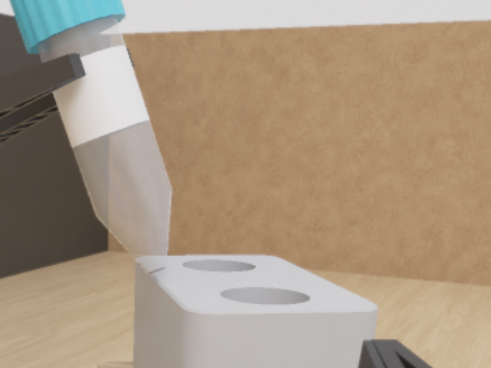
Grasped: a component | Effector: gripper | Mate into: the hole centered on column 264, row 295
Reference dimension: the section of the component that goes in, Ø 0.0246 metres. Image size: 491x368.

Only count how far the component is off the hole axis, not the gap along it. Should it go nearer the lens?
Yes

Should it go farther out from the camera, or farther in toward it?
Farther in toward the camera, 22 mm.

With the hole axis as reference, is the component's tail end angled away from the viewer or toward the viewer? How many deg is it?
Away, 0.2 degrees

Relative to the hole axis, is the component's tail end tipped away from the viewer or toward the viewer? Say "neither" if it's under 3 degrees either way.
neither

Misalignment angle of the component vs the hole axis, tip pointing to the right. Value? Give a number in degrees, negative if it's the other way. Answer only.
20.4

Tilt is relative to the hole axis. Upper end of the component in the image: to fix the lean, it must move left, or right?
right

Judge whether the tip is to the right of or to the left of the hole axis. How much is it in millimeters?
Left, 32 mm

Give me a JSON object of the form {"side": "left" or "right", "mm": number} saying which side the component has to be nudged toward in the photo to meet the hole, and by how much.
{"side": "right", "mm": 32}

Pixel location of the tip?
x=156, y=270

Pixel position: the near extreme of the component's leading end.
x=156, y=272

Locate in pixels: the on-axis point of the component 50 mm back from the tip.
x=103, y=113

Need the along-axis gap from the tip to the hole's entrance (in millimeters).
2 mm

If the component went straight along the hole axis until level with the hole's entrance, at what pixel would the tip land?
x=156, y=278

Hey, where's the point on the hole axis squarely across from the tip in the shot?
x=265, y=287
